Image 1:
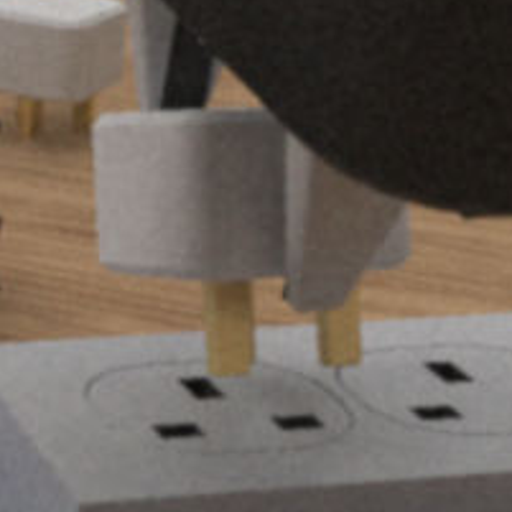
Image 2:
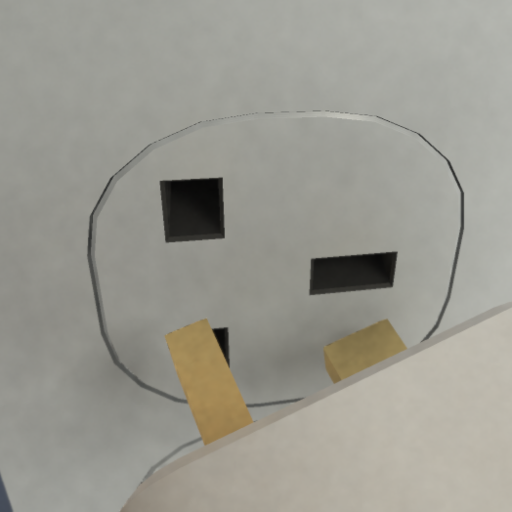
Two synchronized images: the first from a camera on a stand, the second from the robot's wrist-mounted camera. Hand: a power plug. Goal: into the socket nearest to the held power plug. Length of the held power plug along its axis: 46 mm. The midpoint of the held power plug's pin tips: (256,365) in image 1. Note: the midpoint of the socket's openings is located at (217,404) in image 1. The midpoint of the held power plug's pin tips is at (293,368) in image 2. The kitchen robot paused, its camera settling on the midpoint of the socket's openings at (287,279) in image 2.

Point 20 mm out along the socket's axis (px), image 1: (225,298)
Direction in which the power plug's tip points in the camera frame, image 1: [0.04, 1.00, -0.04]
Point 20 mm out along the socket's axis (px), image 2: (308,435)
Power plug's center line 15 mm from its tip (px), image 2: (353,482)
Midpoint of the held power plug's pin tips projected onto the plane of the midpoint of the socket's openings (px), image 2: (287,321)
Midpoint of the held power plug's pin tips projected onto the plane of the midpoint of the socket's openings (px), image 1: (254,401)

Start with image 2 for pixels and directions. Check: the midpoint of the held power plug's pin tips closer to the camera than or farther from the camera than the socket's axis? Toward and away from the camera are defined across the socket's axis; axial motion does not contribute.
Farther

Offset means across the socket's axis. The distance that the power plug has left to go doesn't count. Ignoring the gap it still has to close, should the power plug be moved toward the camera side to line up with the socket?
Yes

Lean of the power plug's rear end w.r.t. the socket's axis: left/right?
Right

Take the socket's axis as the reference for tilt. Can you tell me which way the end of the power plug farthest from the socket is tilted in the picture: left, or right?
Right

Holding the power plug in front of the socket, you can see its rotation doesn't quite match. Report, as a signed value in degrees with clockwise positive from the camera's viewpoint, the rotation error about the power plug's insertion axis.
-7 degrees

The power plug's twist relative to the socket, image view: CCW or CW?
CCW

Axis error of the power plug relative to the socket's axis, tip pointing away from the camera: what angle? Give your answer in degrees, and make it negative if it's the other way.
-2

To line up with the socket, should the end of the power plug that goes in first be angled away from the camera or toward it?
away

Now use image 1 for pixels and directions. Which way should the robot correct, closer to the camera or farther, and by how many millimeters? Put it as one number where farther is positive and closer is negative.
-3.0 mm

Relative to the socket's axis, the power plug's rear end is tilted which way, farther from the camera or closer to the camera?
Farther
